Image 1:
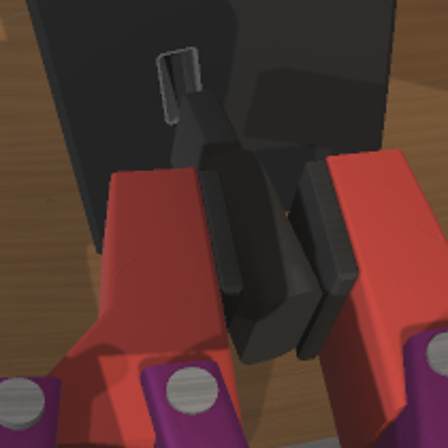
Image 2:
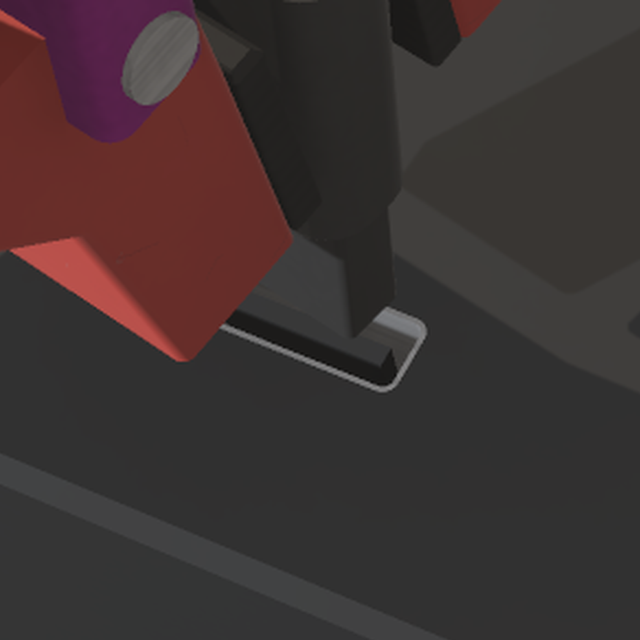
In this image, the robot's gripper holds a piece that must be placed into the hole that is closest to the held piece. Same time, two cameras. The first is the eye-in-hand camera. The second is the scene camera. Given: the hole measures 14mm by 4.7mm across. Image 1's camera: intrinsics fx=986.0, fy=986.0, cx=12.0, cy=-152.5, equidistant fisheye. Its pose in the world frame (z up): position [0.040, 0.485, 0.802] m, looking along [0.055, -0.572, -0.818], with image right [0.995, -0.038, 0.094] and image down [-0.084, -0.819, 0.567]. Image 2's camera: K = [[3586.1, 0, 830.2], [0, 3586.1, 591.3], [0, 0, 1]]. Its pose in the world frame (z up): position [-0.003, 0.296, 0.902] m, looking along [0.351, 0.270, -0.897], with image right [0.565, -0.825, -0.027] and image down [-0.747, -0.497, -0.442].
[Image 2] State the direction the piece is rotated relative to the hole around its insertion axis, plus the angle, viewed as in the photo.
clockwise, 11°
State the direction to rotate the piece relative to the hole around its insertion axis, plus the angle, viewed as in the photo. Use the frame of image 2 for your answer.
counterclockwise, 11°
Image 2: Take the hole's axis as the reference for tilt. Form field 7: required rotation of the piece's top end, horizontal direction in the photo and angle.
Left, 6°
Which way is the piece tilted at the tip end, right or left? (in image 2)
Left
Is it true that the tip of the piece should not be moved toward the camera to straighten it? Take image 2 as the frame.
Yes
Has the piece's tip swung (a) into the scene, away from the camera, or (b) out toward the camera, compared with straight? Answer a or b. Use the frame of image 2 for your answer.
b
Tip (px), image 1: (191, 125)
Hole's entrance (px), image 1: (181, 87)
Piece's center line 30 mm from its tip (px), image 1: (280, 327)
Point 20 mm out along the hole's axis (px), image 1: (216, 212)
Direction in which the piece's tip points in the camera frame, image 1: [-0.21, -0.56, 0.80]
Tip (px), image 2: (283, 260)
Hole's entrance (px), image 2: (302, 317)
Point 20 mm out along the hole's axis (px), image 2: (243, 128)
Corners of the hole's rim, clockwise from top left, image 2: (218, 245), (425, 327), (388, 390), (180, 306)
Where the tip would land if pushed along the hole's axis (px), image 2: (301, 317)
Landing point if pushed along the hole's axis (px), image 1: (180, 87)
